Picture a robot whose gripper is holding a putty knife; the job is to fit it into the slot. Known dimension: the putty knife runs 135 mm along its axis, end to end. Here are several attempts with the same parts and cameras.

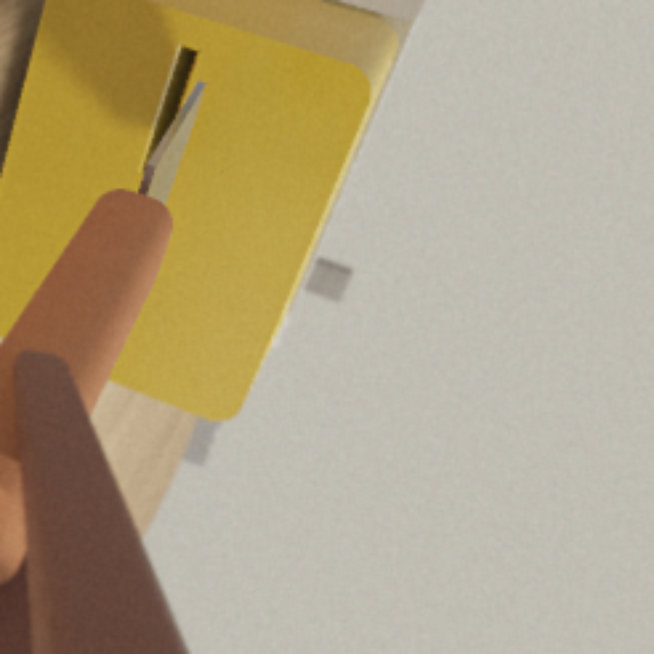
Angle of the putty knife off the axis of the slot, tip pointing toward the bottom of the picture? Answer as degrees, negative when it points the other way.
-2

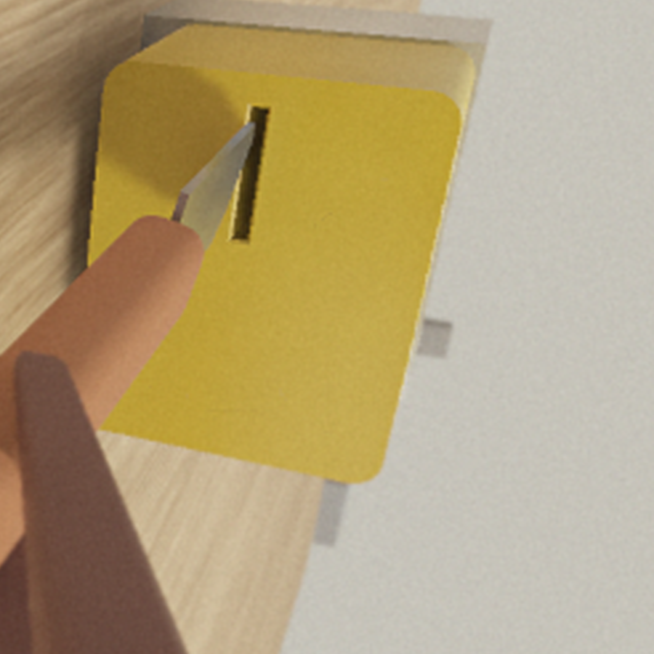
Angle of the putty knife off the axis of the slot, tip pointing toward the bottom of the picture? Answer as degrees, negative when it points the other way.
0

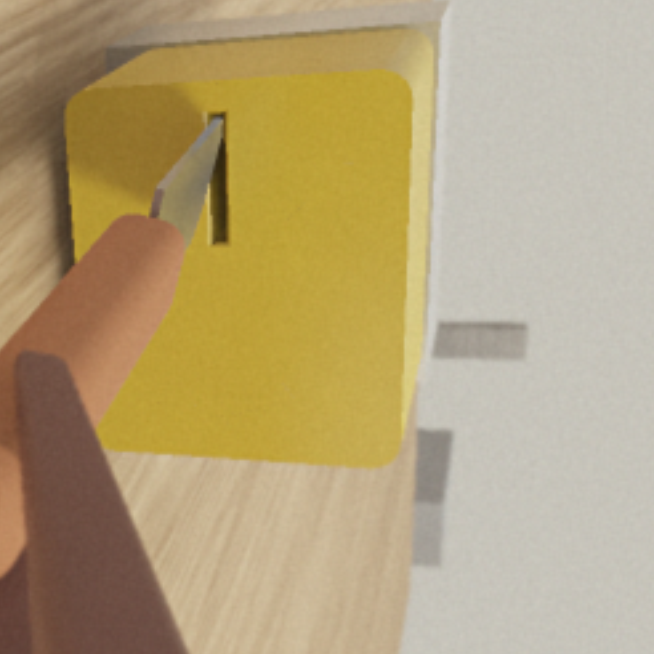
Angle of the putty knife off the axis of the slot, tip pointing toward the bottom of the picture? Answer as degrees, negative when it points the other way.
0

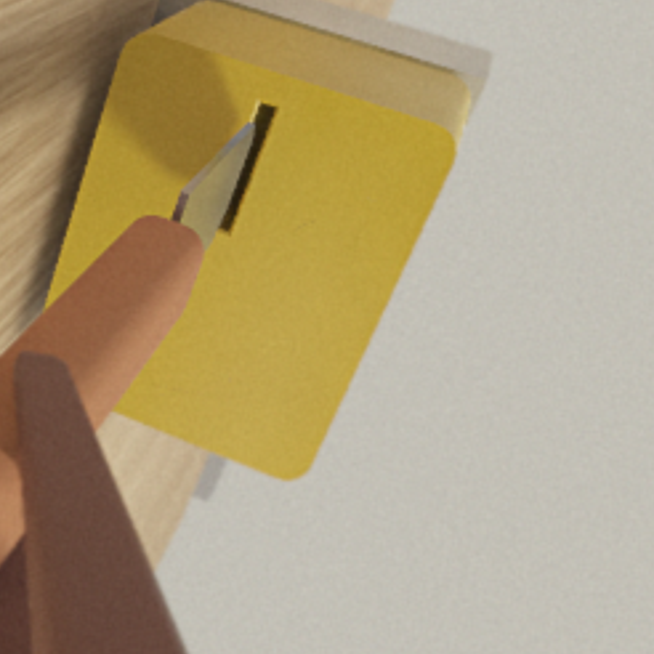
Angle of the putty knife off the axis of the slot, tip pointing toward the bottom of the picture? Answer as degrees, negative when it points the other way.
0

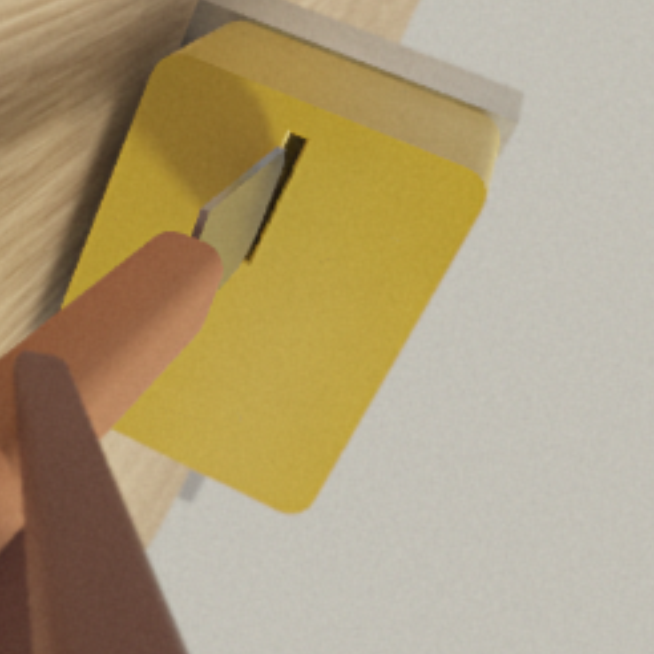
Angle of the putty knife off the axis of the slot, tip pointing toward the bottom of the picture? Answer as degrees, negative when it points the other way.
1

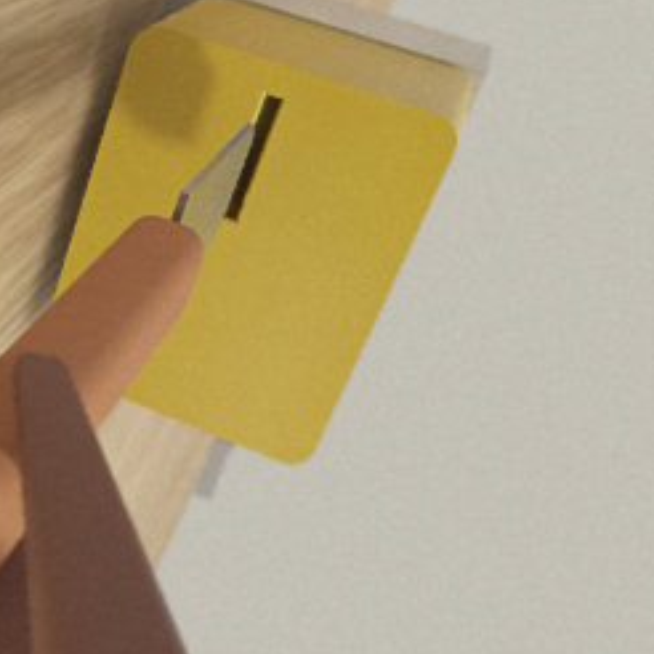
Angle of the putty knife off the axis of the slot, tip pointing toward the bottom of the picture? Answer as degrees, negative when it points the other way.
0

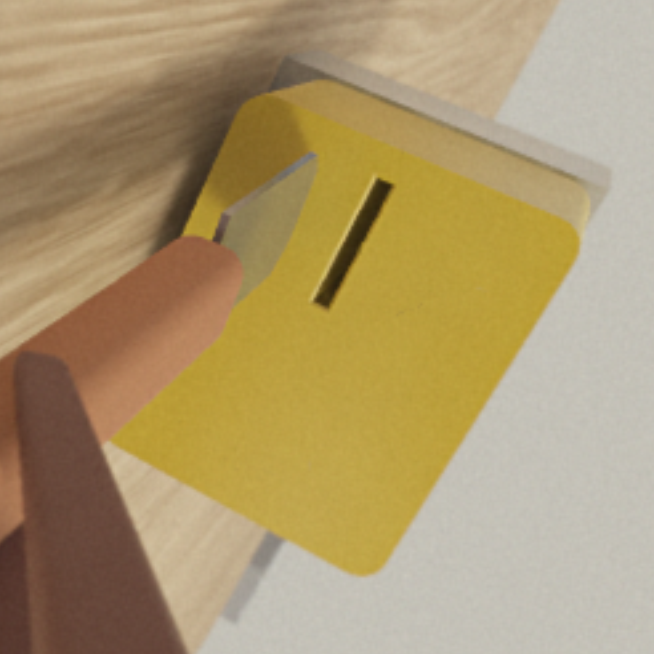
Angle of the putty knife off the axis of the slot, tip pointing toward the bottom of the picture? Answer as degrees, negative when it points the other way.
-4

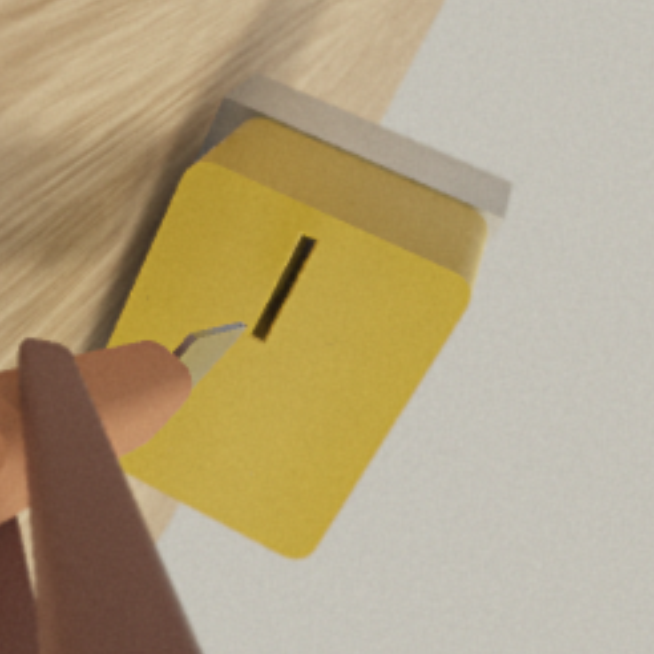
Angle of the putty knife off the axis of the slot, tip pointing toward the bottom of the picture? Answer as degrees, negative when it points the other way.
17
